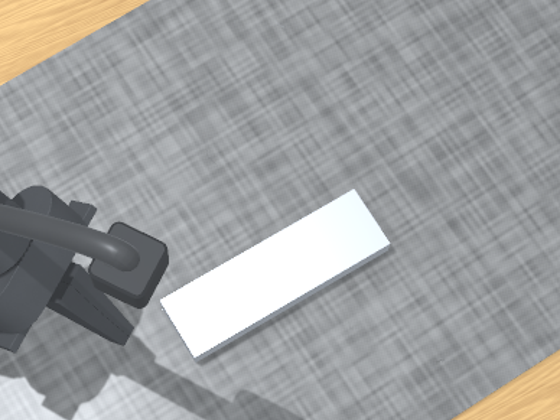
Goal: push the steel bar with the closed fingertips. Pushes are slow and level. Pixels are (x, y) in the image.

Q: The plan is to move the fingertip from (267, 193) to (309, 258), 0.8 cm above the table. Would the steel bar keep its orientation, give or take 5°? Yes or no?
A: No
